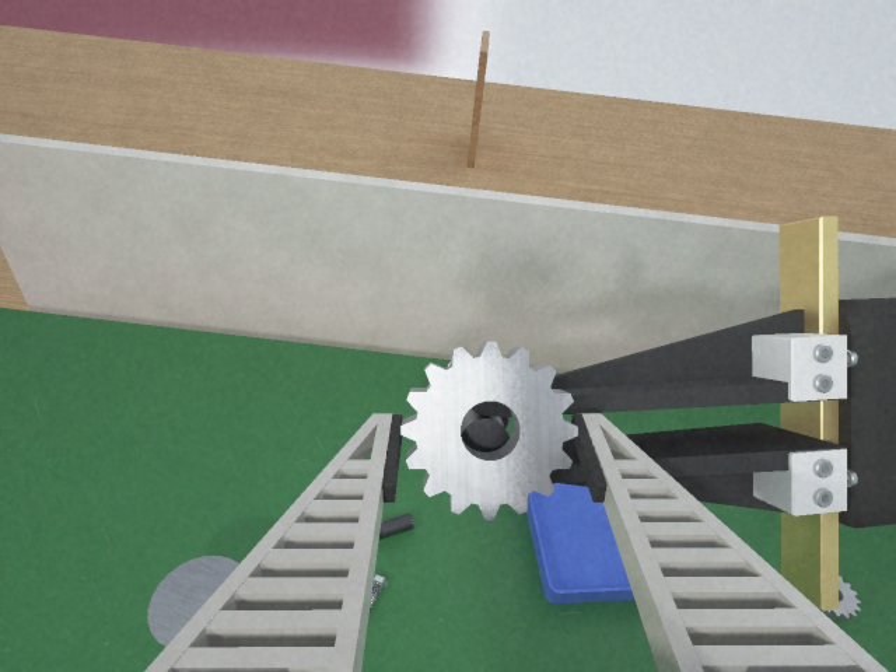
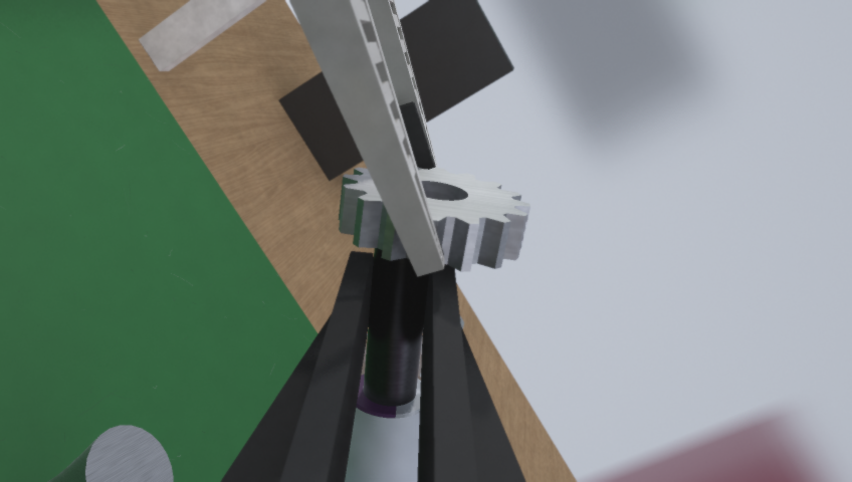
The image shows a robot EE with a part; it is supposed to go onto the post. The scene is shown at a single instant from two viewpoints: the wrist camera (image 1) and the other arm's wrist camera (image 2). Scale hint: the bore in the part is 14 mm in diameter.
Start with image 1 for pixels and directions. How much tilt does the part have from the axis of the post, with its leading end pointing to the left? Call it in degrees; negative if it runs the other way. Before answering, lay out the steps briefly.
Leading end at (485, 424)
10 mm back along its center line: (490, 430)
If it were straight, that would be at (488, 432)
The difference has a component of 1.7 px to the right
At about 4.29 px/mm, that's 1.7 / 4.29 = 0.4 mm
Its back end leans asin(0.4 / 10) = 2° that way, so its leading end points to the left
So: +2
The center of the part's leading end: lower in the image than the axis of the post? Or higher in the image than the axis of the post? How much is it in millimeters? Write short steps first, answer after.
Leading end at (485, 424), post at (485, 443)
Gap along the axis ≈ 3.0 mm
Pushed straight on, it lands at (485, 421)
Its miss has a component of 22.1 px toward the top of the picture
Scale that way ≈ 3.88 px/mm
Offset = 22.1 / 3.88 = 5.7 mm
So: higher, 5.7 mm
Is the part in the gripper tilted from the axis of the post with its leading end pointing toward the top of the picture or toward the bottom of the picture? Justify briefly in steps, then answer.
Leading end at (485, 424)
10 mm back along its center line: (490, 430)
If it were straight, that would be at (488, 432)
The difference has a component of 2.1 px toward the top of the picture
At about 4.25 px/mm, that's 2.1 / 4.25 = 0.5 mm
Its back end leans asin(0.5 / 10) = 3° that way, so its leading end points toward the bottom of the picture
So: down
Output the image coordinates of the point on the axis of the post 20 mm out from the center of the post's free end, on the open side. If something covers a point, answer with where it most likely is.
(490, 465)
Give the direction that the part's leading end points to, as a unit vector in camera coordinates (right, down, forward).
[-0.05, 0.00, 1.00]
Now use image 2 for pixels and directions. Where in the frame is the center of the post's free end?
(403, 242)
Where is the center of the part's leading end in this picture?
(430, 232)
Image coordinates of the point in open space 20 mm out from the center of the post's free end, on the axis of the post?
(411, 155)
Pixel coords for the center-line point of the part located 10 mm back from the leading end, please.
(436, 190)
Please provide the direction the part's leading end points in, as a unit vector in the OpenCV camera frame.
[-0.15, 0.92, 0.35]
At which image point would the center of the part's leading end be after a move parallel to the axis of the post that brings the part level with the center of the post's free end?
(428, 245)
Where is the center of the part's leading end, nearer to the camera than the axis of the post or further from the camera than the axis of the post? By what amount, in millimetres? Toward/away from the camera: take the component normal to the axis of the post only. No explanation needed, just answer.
nearer, 0.1 mm
